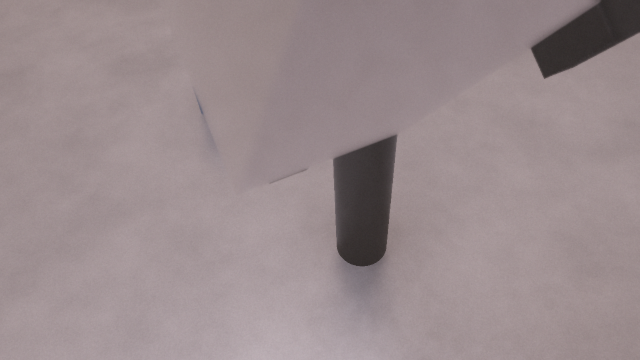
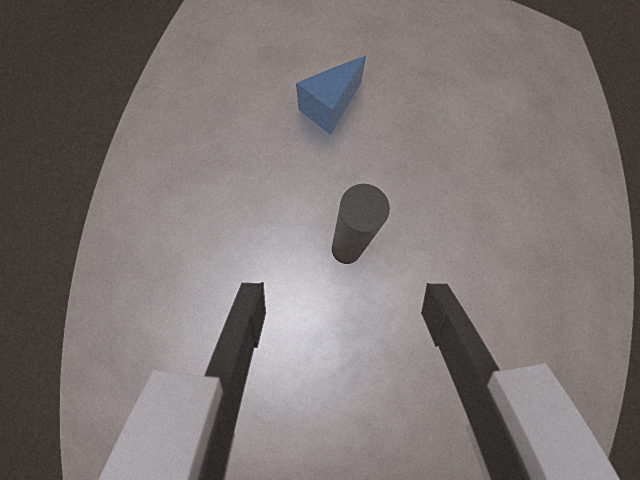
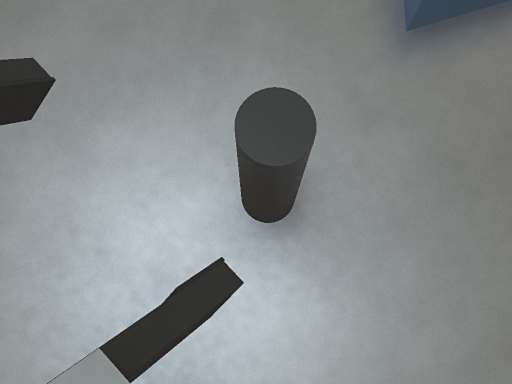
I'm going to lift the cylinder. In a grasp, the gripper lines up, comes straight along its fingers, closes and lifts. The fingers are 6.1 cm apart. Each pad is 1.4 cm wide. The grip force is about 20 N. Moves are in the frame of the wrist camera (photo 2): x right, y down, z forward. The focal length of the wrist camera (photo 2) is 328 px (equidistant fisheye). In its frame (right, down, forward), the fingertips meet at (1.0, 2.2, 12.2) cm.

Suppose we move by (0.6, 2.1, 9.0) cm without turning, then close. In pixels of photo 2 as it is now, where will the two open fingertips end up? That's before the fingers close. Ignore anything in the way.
(296, 304) and (389, 305)

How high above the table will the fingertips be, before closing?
3.5 cm

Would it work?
No
